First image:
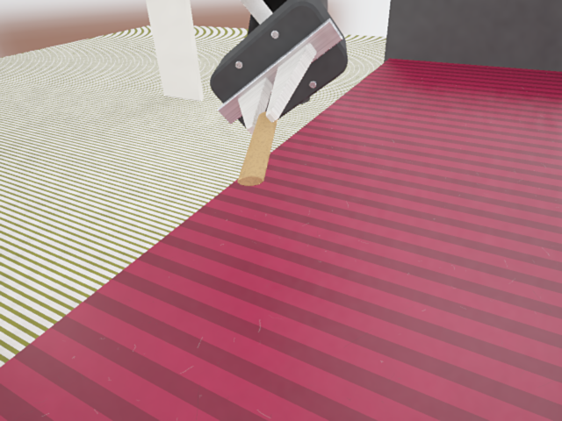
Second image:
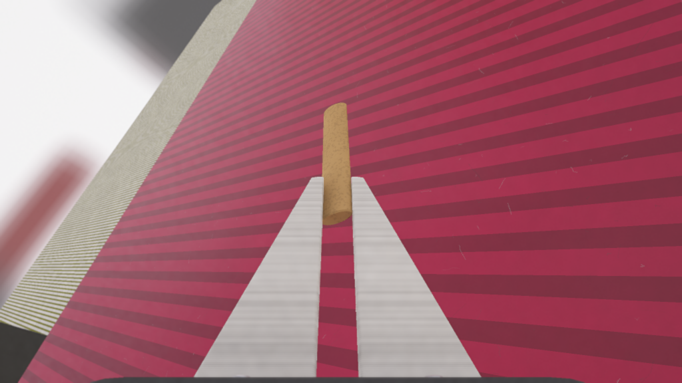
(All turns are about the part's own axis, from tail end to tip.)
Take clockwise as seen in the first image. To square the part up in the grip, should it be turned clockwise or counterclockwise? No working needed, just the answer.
Counterclockwise
